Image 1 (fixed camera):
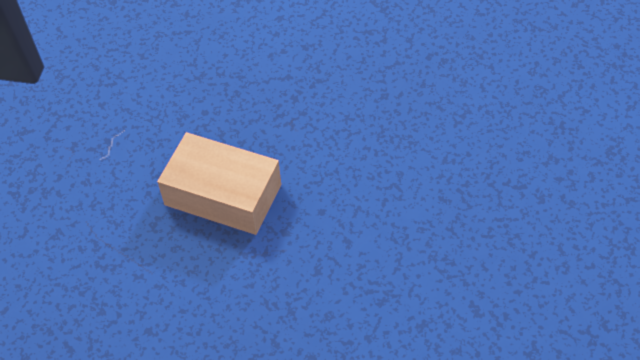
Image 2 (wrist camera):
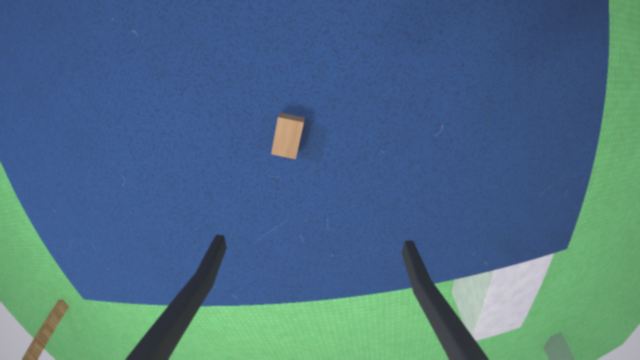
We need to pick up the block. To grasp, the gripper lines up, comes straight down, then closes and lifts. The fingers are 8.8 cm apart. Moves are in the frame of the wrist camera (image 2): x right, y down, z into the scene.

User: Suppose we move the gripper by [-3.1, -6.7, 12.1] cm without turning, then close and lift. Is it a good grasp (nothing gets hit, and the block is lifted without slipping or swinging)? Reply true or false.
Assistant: true
